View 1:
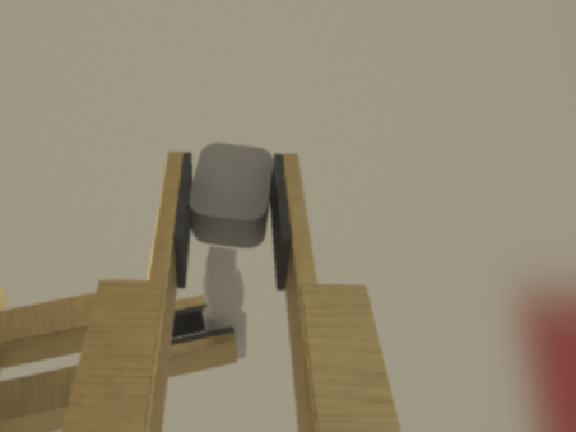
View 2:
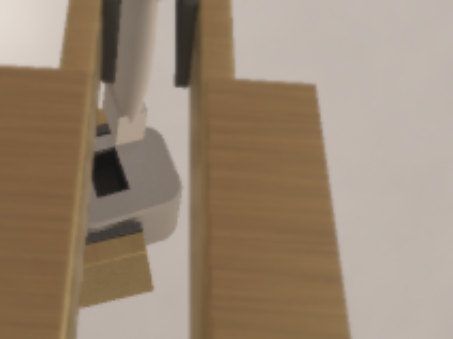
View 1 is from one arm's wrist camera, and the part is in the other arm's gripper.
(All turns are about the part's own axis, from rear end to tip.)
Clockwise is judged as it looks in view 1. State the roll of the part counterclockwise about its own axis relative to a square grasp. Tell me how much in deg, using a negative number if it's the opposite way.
-21
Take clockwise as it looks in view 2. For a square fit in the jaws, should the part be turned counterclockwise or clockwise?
Clockwise
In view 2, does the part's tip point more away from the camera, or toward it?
Away
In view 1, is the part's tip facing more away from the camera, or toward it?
Toward
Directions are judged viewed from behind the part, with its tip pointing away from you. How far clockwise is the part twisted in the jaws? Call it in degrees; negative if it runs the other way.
-21
